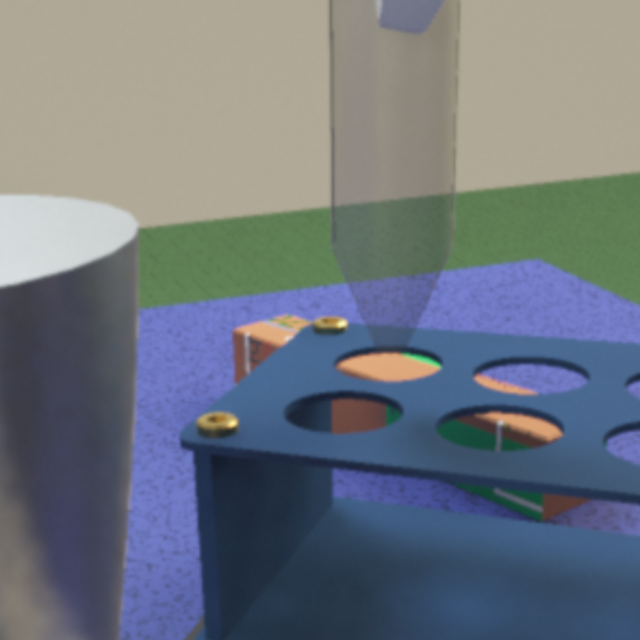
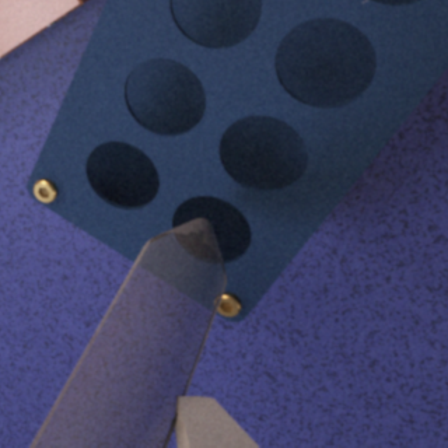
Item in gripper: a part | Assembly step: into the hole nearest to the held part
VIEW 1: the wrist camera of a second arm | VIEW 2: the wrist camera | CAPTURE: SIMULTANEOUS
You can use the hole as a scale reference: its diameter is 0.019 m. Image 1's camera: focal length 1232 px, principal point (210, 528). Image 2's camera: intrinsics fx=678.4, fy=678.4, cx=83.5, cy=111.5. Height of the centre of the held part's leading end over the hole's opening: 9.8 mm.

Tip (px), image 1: (391, 349)
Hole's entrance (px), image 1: (343, 411)
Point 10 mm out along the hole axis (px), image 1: (342, 350)
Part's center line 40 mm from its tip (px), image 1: (393, 75)
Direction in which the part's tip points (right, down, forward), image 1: [0.06, 0.90, 0.44]
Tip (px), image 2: (202, 226)
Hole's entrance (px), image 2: (210, 230)
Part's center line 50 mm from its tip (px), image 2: (123, 397)
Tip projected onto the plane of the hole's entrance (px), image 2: (213, 203)
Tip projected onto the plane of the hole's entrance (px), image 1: (390, 408)
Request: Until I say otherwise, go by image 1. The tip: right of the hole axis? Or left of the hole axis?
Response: Right
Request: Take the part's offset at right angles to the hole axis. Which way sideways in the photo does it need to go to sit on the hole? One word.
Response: left
